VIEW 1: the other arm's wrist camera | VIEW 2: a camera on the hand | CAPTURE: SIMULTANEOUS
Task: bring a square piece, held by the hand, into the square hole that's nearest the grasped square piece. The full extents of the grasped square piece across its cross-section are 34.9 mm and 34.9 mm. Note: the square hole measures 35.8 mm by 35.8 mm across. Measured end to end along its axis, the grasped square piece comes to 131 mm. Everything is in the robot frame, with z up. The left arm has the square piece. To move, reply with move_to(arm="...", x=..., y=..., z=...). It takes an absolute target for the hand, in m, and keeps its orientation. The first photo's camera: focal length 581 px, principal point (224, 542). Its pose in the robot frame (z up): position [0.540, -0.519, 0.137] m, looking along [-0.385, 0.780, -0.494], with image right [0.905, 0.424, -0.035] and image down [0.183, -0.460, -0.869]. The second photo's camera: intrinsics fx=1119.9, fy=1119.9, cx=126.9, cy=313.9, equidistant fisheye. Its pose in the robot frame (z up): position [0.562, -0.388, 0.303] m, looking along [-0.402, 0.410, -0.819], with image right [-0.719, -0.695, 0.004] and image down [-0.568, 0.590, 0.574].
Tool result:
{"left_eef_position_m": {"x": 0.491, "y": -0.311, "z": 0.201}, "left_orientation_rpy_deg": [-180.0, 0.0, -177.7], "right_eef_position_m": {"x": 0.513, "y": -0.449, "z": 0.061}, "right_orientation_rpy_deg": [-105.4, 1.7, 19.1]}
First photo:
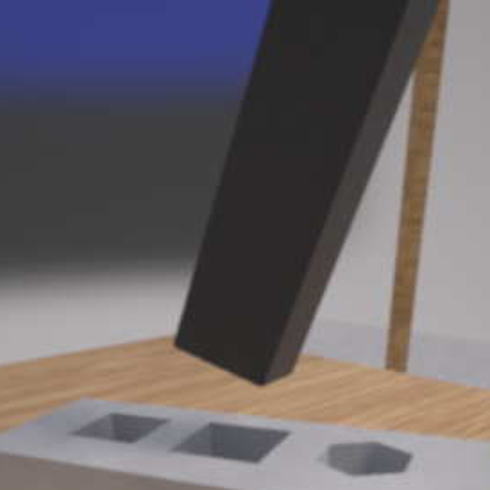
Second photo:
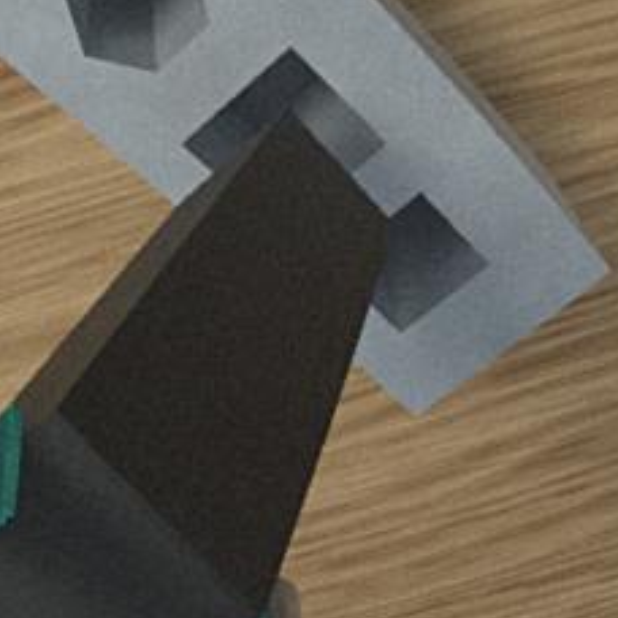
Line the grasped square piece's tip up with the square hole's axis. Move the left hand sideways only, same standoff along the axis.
move_to(arm="left", x=0.491, y=-0.316, z=0.201)

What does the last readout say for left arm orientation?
[-180.0, 0.0, -177.7]

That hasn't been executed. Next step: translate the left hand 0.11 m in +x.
move_to(arm="left", x=0.601, y=-0.311, z=0.201)
